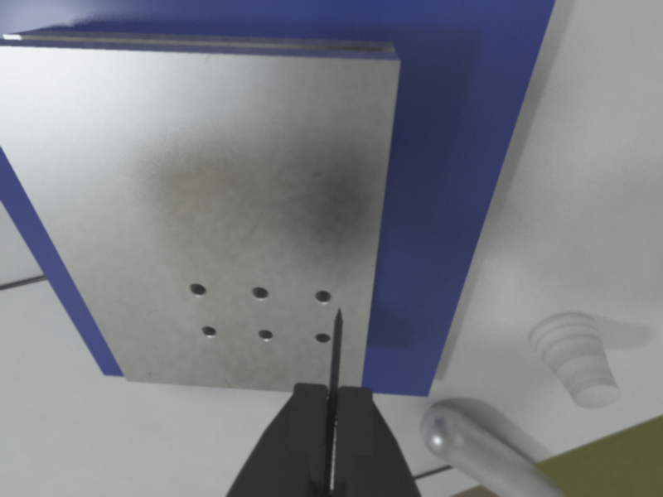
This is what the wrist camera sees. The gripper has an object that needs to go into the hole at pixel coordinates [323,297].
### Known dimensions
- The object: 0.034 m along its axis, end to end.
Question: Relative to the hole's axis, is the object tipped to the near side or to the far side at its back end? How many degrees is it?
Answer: Far side, 33 degrees

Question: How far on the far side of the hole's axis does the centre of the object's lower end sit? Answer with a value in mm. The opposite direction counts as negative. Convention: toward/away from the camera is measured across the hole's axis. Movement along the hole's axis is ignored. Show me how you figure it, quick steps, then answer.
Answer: Tip at (339, 307), hole at (323, 297)
Gap along the axis ≈ 7.9 mm
Pushed straight in, it lands at (341, 282)
Its miss has a component of 16.8 px to the near side
Scale that way ≈ 3.18 px/mm
Offset = 16.8 / 3.18 = 5.3 mm
Answer: -5.3

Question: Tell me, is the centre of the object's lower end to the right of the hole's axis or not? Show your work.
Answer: Tip at (339, 307), hole at (323, 297)
Gap along the axis ≈ 7.9 mm
Pushed straight in, it lands at (341, 282)
Its miss has a component of 16.7 px right
Scale that way ≈ 4.35 px/mm
Offset = 16.7 / 4.35 = 3.8 mm
Answer: Yes

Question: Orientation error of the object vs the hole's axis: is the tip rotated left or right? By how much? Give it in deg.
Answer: 0 degrees
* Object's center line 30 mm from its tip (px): (327, 472)
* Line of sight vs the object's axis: 79 degrees
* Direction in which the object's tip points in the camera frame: [0.08, -0.94, 0.34]
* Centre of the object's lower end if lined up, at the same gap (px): (320, 323)
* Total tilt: 33 degrees
